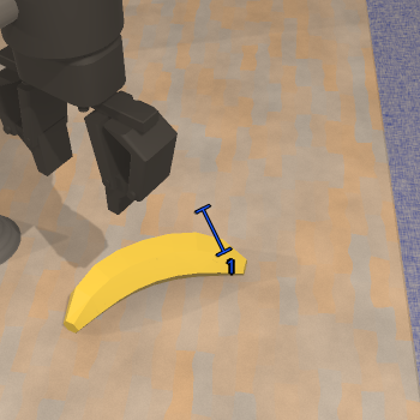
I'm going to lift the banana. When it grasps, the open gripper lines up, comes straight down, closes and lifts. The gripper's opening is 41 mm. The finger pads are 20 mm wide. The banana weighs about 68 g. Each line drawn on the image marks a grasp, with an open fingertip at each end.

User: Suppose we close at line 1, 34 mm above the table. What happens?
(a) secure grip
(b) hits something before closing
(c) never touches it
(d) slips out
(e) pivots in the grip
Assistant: c
